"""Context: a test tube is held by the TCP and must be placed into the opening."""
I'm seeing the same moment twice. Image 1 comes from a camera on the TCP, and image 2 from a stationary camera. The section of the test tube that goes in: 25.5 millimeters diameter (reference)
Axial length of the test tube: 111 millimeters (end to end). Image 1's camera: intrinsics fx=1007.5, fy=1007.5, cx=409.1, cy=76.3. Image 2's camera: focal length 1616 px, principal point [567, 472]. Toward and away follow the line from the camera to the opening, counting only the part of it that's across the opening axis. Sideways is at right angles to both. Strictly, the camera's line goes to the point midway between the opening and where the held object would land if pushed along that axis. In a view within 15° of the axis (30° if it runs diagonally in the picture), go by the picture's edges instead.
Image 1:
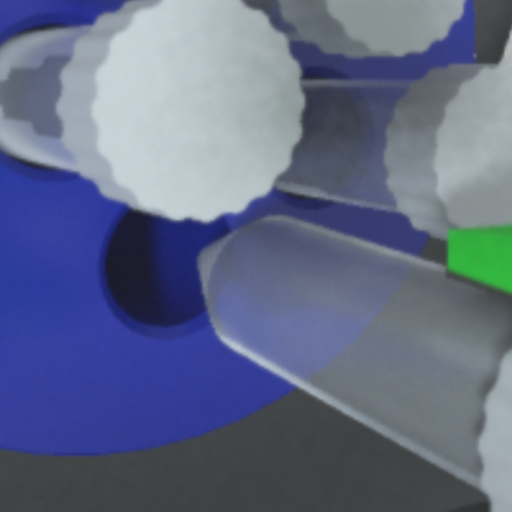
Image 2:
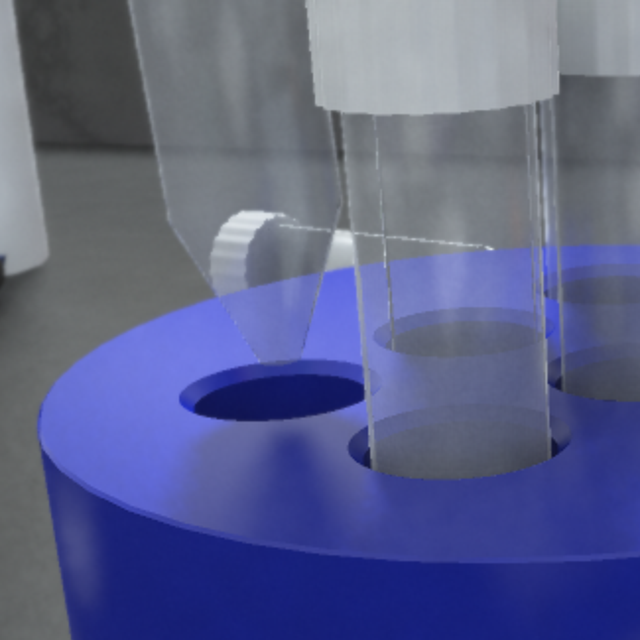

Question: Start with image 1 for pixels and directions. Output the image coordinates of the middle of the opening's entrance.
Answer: [176, 259]

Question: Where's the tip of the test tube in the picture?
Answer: [212, 260]

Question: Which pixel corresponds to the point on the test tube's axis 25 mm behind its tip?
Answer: [276, 288]

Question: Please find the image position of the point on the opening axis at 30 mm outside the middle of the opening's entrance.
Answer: [247, 284]

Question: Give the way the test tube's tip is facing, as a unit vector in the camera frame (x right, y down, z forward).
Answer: [-0.61, -0.06, 0.79]

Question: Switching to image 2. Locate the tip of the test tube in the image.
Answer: [280, 358]

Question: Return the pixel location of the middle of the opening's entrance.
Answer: [281, 388]

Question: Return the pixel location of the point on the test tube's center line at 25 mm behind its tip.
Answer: [254, 197]

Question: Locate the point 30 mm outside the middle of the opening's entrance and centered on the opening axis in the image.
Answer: [261, 198]

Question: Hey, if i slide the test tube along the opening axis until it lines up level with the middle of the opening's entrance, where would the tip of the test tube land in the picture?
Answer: [284, 397]

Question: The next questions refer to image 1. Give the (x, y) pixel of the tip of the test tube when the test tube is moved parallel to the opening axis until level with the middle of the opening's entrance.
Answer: [198, 255]

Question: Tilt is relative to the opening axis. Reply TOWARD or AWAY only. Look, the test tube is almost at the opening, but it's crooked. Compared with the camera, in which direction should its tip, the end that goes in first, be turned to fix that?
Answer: AWAY

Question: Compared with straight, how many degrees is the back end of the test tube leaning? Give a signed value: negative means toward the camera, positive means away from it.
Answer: +2°

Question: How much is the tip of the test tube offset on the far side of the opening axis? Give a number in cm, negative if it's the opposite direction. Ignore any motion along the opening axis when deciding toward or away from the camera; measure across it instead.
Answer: 0.44

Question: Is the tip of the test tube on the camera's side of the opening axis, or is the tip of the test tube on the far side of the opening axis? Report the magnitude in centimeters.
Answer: 0.44 cm to the far side

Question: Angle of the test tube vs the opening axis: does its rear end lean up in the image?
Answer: No

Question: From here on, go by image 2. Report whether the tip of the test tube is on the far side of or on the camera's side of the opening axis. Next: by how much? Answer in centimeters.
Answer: 0.49 cm to the camera's side

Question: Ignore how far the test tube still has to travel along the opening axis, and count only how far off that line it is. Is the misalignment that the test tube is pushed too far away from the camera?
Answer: No

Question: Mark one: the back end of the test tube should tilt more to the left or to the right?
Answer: right

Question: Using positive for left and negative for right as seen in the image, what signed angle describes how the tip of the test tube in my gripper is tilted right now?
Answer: -3°
